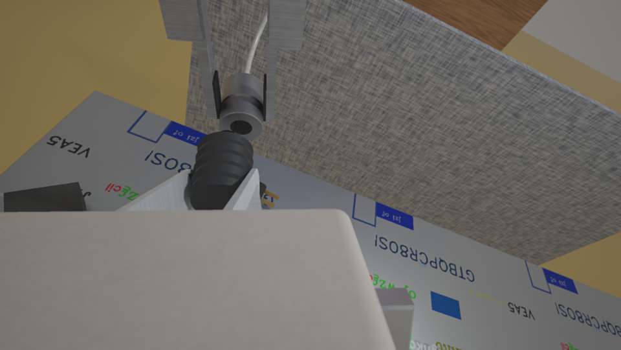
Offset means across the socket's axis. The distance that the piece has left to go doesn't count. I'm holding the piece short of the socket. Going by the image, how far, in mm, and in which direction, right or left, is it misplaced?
6.8 mm, left
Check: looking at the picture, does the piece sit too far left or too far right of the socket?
Too far left
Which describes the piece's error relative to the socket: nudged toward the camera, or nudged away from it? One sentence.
It's nudged away from the camera.
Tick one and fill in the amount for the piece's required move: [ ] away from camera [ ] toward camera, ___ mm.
Toward camera, 2.0 mm
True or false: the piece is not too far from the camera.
False
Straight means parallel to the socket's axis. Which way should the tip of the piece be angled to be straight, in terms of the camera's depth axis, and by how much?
Toward the camera, 9°
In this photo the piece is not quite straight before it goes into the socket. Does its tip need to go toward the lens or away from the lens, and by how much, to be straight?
Toward the lens, 9°
